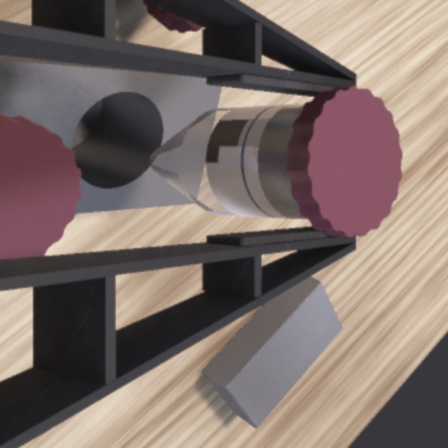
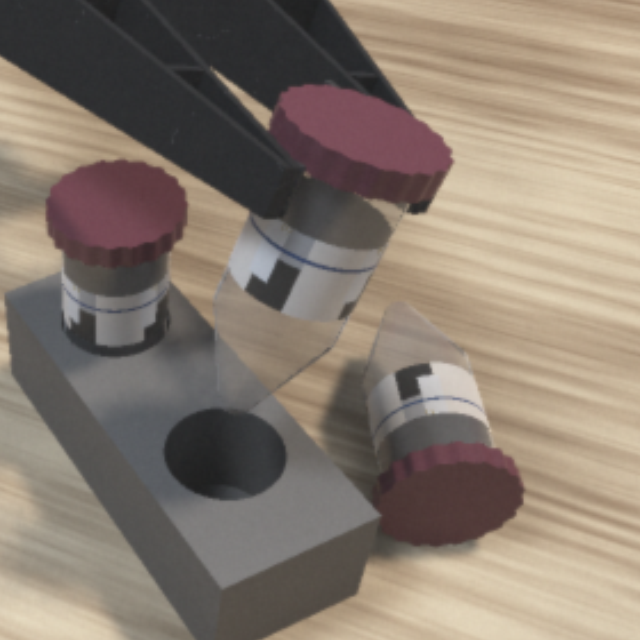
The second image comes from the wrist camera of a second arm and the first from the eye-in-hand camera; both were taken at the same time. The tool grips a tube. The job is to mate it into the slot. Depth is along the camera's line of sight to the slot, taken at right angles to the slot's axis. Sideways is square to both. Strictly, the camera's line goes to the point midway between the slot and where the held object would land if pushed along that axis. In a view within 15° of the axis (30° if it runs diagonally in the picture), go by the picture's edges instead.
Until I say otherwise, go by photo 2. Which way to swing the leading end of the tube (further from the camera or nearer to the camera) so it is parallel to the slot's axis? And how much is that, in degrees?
further, 13°
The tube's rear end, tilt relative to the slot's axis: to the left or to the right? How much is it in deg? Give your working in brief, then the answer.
Leading end at [232, 405]
50 mm back along its center line: [341, 179]
If it were straight, that would be at [258, 199]
The difference has a component of 82.1 px to the right
At about 6.22 px/mm, that's 82.1 / 6.22 = 13.2 mm
Its rear end leans asin(13.2 / 50) = 15° that way, so its leading end points to the left
So: right, 15°
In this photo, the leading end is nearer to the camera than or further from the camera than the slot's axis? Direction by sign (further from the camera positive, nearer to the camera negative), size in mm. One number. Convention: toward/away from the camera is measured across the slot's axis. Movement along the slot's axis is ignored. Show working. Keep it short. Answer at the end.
Photo 2: leading end at [232, 405], slot at [224, 452]
Photo 1: leading end at [160, 161], slot at [119, 140]
Let g be the gap along the axis, d the offset away from photo 2's camera, and s the offset to the right in photo 2
s ≈ 0.4 mm
In photo 2 it looks 9.4 mm out along the axis: 0.65 g + 0.76 d = 9.4
In photo 1 it looks 10.1 mm out along the axis: 0.64 g - 0.75 d + 0.18 s = 10.1
Solving: g = 15.1 mm, d = -0.5 mm
So: -0.5
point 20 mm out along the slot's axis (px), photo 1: [171, 168]
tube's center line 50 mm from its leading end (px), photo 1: [322, 161]
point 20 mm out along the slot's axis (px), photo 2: [232, 386]
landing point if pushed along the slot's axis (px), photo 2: [226, 454]
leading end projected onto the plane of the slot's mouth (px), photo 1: [121, 140]
